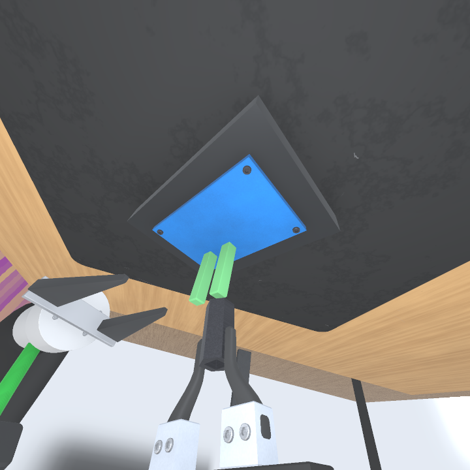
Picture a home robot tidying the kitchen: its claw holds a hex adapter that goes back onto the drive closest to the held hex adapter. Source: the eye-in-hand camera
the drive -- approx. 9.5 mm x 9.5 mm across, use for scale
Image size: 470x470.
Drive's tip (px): (217, 296)
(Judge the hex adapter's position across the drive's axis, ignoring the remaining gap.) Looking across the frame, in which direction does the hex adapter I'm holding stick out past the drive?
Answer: To the right.
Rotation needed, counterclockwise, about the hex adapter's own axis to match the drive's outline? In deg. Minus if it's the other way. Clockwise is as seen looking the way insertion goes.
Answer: 0
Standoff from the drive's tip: 5 mm
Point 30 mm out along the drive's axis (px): (207, 341)
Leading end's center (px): (220, 305)
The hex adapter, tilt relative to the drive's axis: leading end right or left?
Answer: Left
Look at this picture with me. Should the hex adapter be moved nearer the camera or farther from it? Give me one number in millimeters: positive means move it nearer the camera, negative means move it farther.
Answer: +3 mm
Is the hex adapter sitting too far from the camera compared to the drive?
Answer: Yes
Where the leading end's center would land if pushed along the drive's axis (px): (221, 298)
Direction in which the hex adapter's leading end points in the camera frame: [0.00, -0.60, 0.80]
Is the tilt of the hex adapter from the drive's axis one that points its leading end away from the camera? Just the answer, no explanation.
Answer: Yes
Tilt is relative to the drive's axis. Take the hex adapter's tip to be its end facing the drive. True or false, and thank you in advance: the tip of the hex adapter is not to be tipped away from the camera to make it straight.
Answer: True
